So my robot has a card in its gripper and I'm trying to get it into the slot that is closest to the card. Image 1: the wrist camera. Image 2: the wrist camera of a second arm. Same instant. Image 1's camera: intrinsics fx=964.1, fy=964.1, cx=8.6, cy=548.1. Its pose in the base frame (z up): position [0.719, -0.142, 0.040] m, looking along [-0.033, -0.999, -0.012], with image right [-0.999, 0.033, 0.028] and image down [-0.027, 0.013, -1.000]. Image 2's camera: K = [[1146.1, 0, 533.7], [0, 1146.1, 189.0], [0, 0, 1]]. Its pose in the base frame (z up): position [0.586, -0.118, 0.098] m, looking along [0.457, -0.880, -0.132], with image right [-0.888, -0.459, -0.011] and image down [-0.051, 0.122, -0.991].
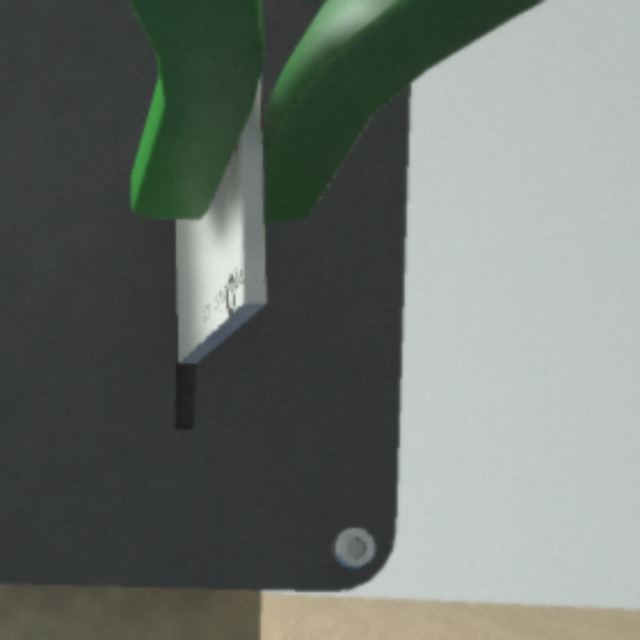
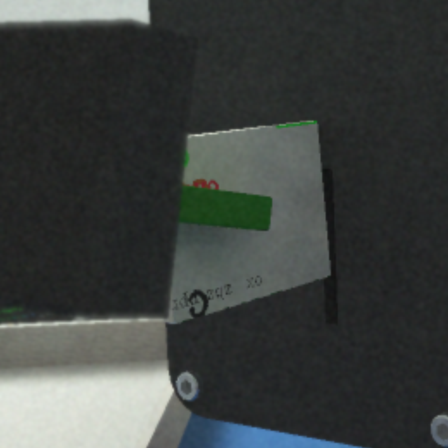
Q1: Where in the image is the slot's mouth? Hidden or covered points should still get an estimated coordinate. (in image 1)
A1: [187, 329]
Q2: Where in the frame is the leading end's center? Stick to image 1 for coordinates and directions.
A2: [184, 263]
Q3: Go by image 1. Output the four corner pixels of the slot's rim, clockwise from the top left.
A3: [180, 228], [200, 229], [194, 430], [174, 429]
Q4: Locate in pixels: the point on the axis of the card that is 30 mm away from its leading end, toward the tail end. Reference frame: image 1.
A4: [246, 173]
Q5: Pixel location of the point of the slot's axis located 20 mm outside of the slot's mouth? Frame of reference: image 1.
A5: [230, 287]
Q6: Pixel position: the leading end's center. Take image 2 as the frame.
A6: [319, 198]
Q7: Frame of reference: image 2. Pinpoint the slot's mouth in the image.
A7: [329, 247]
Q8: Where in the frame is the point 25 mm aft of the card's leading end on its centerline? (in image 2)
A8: [199, 224]
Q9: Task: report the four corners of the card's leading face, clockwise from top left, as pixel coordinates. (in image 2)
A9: [307, 120], [318, 120], [331, 275], [321, 275]
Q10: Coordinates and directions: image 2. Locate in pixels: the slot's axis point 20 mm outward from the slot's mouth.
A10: [240, 270]
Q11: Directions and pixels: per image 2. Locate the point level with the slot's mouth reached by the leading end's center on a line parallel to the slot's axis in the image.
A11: [323, 197]
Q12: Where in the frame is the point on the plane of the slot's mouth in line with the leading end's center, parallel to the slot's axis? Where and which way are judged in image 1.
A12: [183, 266]
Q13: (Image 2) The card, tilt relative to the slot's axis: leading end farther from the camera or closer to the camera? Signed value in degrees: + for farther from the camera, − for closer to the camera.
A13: -2.0
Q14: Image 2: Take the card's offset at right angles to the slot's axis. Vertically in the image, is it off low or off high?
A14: High
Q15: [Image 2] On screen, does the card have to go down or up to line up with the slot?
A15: Down
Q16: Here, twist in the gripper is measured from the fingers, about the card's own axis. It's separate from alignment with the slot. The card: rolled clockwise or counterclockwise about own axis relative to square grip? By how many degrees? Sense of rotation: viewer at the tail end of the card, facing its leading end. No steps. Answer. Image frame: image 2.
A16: Counterclockwise, 3.2°
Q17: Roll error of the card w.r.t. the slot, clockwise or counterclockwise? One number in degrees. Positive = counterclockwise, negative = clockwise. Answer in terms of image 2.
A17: 3.2
